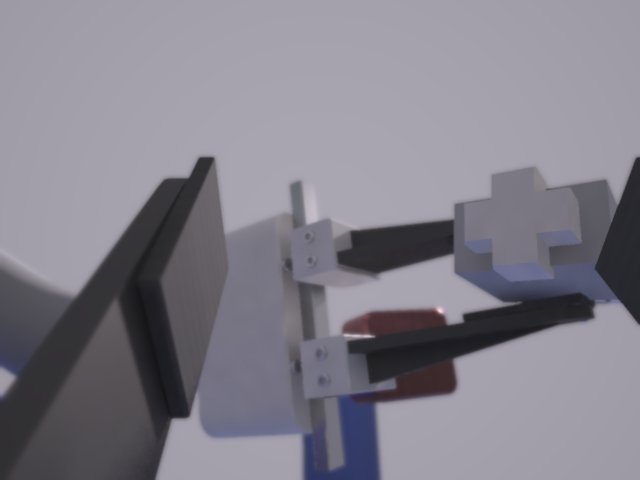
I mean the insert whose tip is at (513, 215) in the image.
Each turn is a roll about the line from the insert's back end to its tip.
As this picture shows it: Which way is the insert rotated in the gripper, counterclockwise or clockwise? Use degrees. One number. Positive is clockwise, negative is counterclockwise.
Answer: 8
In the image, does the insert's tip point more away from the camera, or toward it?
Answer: toward
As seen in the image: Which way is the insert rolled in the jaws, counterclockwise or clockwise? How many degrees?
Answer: clockwise, 8 degrees
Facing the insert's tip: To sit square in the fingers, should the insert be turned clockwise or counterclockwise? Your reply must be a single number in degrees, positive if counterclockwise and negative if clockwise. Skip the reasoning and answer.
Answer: 8
